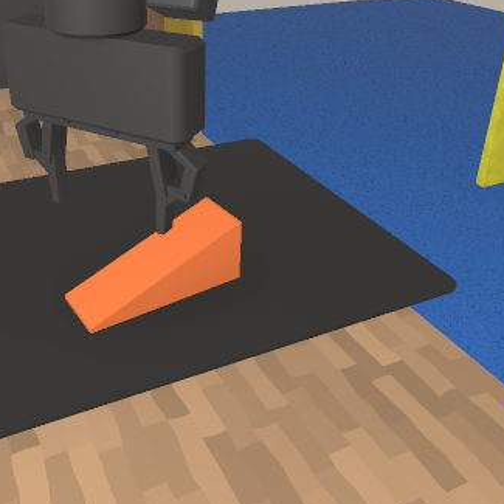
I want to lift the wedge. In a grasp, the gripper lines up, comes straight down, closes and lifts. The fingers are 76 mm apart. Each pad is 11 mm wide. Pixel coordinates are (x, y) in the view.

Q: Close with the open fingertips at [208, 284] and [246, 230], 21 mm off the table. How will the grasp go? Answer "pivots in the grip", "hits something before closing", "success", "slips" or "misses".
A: slips
